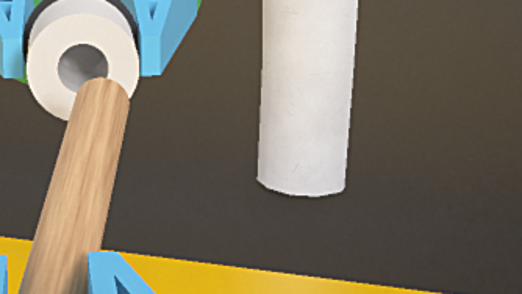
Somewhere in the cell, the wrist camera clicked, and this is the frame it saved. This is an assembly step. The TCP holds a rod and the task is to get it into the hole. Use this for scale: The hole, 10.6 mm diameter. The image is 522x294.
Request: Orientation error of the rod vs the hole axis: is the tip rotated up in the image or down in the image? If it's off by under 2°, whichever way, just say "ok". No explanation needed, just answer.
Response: Up
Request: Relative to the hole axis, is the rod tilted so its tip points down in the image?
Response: No
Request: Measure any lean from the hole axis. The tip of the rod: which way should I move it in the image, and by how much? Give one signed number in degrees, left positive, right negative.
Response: 9°
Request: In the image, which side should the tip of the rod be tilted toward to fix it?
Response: Left
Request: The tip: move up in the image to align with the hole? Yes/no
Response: No
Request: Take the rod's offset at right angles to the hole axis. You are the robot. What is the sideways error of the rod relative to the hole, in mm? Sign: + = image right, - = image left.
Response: +3 mm
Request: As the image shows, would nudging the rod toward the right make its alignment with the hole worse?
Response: Yes
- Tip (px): x=102, y=101
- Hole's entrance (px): x=83, y=68
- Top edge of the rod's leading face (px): x=101, y=77
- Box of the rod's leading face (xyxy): [75, 77, 129, 125]
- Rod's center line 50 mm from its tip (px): x=62, y=262
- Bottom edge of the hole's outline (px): x=83, y=93
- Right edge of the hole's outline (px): x=108, y=68
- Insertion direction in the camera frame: [-0.04, -0.23, 0.97]
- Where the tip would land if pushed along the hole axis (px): x=97, y=63
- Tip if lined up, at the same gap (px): x=86, y=107
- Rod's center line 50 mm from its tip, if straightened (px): x=115, y=199
